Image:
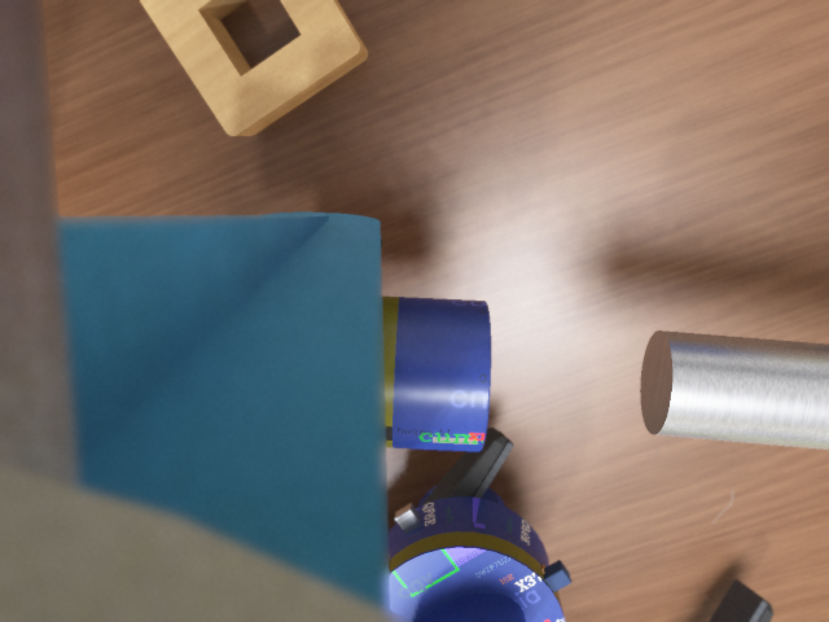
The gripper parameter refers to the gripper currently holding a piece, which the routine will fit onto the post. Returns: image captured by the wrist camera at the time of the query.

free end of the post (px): (655,382)
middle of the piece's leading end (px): (482,375)
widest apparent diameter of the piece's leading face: 151 px
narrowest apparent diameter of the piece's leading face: 15 px
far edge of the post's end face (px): (640,381)
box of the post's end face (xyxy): [640, 330, 672, 434]
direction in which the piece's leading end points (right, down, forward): [1.00, 0.05, 0.00]

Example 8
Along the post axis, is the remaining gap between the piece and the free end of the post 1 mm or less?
no
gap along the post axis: 30 mm
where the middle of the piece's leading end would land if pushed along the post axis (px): (662,390)
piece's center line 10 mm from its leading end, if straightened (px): (422,370)

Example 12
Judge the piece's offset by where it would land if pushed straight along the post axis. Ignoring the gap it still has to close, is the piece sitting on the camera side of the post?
Yes

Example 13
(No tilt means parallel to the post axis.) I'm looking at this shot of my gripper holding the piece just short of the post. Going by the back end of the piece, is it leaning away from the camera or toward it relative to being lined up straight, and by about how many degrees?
Toward the camera, 2°

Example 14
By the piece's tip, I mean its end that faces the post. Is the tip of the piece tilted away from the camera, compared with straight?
Yes

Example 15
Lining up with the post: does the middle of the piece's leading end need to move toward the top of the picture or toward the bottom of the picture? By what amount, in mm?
1 mm up

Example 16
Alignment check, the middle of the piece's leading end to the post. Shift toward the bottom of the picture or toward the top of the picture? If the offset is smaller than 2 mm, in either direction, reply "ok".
ok

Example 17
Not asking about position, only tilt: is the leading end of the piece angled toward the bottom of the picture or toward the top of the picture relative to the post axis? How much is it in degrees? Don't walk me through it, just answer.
2° up

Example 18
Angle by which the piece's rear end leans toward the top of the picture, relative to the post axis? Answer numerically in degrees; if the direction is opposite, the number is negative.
-2
